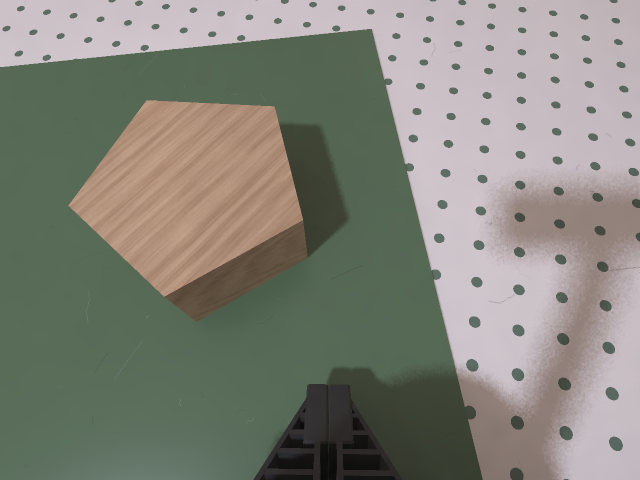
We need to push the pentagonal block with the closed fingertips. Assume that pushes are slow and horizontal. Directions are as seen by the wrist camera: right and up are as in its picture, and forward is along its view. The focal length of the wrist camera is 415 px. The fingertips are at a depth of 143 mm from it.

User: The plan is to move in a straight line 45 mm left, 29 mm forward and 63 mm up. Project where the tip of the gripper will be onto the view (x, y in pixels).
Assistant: (219, 223)

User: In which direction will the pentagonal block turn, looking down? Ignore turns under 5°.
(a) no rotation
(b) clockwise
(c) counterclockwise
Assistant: a
